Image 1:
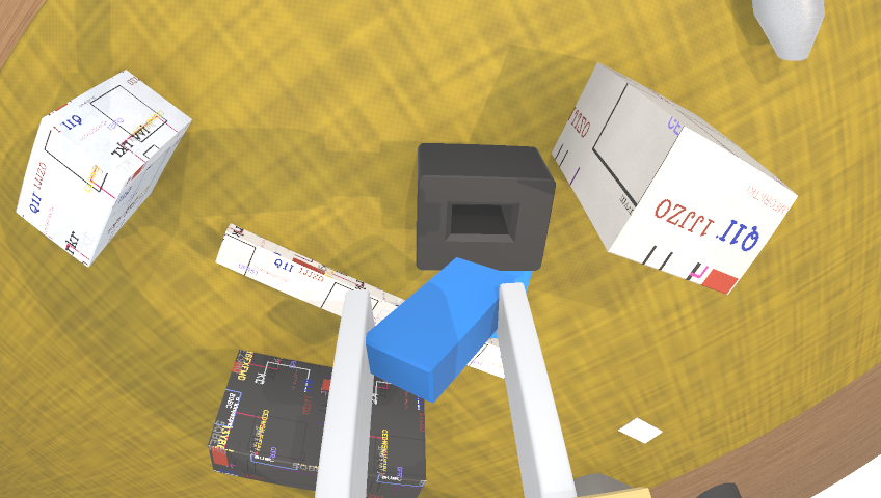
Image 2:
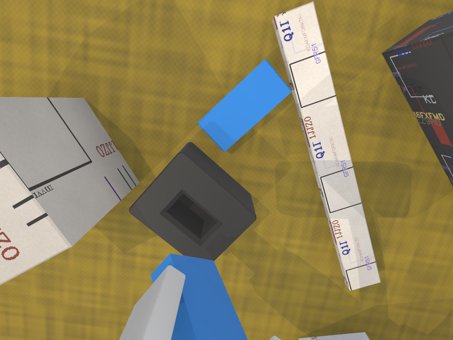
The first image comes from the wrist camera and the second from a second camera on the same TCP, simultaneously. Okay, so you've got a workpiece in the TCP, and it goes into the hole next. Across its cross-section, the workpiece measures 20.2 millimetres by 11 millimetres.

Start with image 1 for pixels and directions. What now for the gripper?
Tilt the workpiece's back end 33° to the right and 13° away from the viewer, pivoting on its tip. Roll it 4° clockwise, as seen from its back end. Shift the workpiece 2.3 mm to the right and 1.2 mm away from the viewer. Then guide it straight in.
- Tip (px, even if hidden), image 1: (486, 281)
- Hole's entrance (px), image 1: (482, 222)
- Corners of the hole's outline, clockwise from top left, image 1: (452, 206), (513, 207), (509, 237), (450, 236)
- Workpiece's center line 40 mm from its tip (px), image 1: (408, 359)
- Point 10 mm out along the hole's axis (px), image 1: (485, 237)
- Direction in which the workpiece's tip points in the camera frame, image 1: [0.54, -0.42, 0.73]
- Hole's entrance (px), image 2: (191, 218)
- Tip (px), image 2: (183, 265)
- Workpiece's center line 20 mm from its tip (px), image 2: (202, 321)
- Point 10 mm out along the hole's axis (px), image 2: (188, 228)
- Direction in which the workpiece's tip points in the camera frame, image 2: [-0.39, -0.61, 0.69]
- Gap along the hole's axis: 34.7 mm
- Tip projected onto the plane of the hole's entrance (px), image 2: (194, 222)
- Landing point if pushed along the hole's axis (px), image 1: (475, 221)
